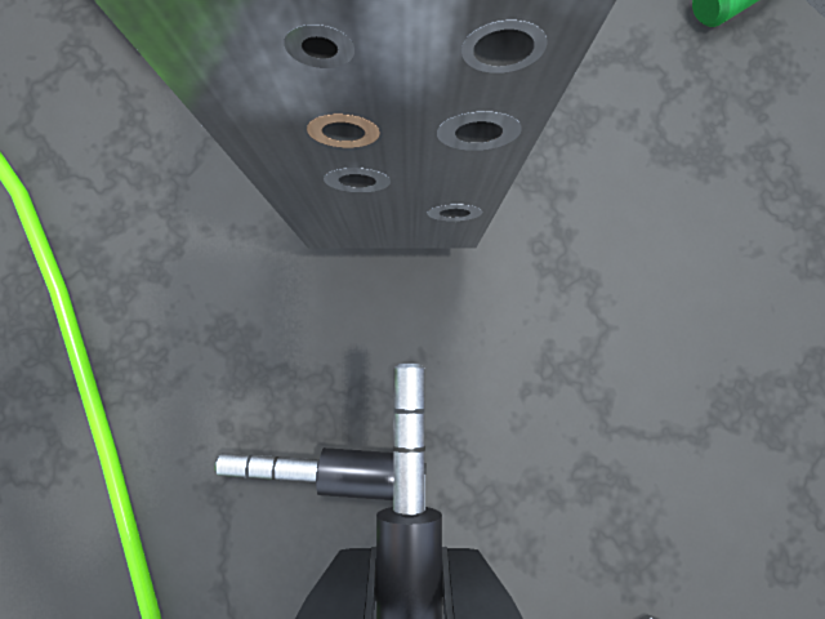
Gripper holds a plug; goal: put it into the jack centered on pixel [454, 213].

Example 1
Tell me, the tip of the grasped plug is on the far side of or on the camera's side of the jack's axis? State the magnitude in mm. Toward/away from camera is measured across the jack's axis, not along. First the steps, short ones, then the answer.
Tip at (409, 363), jack at (454, 213)
Gap along the axis ≈ 32.1 mm
Pushed straight in, it lands at (409, 212)
Its miss has a component of 1.0 px towards the camera
Scale that way ≈ 1.4 px/mm
Offset = 1.0 / 1.4 = 0.7 mm
So: camera's side, 0.7 mm
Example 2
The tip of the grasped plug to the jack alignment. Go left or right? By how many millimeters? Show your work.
Tip at (409, 363), jack at (454, 213)
Gap along the axis ≈ 32.1 mm
Pushed straight in, it lands at (409, 212)
Its miss has a component of 45.0 px left
Scale that way ≈ 4.68 px/mm
Offset = 45.0 / 4.68 = 9.6 mm
So: right, 9.6 mm
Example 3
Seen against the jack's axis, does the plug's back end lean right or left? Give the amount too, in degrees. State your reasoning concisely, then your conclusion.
Tip at (409, 363)
30 mm back along its center line: (409, 514)
If it were straight, that would be at (409, 514)
The difference has a component of 0.0 px left
At about 4.99 px/mm, that's 0.0 / 4.99 = 0.0 mm
Its back end leans asin(0.0 / 30) = 0° that way
So: 0°
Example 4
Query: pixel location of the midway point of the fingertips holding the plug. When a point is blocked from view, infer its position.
(409, 556)
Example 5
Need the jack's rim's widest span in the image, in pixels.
31 px
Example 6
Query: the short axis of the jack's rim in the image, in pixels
9 px
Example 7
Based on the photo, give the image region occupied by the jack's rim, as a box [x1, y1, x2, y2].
[439, 208, 470, 217]
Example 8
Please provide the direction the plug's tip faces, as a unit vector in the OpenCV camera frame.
[0.00, -0.99, 0.11]
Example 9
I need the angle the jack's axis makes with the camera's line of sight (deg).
73°
